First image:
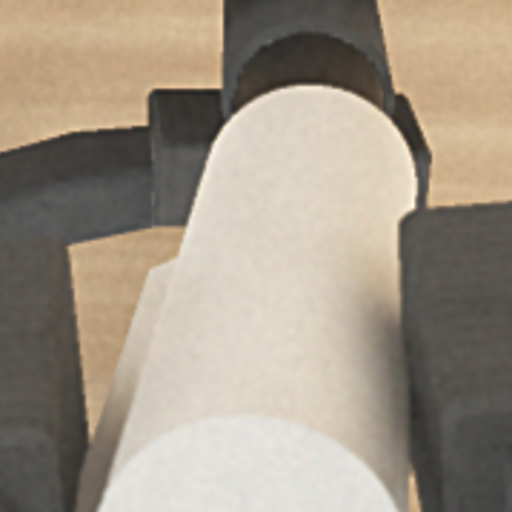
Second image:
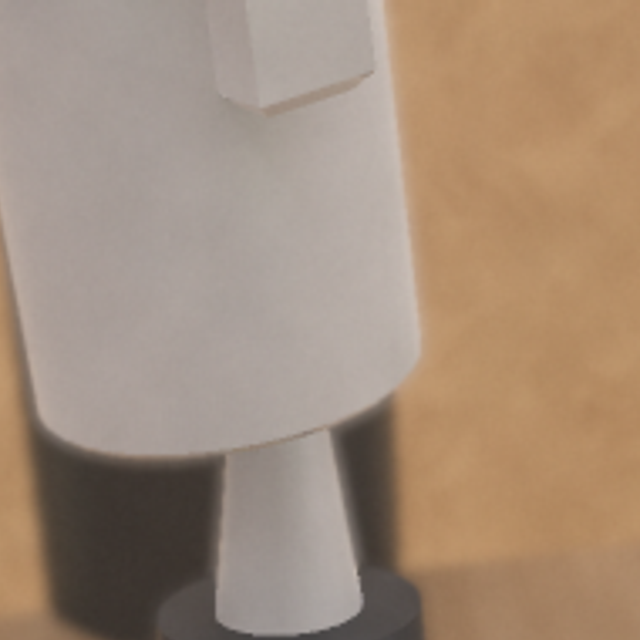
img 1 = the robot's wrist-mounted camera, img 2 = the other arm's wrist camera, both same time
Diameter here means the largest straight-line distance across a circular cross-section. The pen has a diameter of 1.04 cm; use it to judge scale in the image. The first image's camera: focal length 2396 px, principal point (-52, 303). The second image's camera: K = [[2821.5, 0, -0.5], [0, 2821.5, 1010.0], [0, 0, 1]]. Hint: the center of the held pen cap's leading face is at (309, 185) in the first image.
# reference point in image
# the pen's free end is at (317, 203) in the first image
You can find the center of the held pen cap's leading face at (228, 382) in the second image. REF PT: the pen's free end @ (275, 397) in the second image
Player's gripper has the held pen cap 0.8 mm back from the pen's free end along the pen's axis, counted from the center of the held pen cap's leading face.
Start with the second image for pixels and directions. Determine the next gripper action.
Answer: Swing the held pen cap's rear end 4.4° right and 4.7° away from the camera, pivoting on its leading end. Move the held pen cap 2 mm right and 1 mm away from the camera. Then slide it straight on.
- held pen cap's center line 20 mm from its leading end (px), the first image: (292, 291)
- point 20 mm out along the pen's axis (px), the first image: (329, 338)
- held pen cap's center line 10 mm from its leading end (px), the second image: (183, 83)
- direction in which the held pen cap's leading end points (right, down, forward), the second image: [0.19, 0.82, 0.54]
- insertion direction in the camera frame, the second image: [0.11, 0.87, 0.48]
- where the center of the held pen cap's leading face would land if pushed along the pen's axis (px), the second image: (230, 406)
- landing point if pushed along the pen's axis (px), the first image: (309, 180)
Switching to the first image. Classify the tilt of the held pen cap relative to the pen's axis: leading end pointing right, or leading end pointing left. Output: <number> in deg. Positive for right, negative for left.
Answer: 4.0
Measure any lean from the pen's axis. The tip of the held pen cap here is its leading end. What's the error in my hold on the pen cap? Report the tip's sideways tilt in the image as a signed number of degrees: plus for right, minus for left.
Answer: 4.0°
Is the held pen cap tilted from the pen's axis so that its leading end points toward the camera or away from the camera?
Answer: away
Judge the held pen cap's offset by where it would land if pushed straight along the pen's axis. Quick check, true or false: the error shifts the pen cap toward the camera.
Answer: True
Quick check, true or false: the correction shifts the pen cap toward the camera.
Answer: False
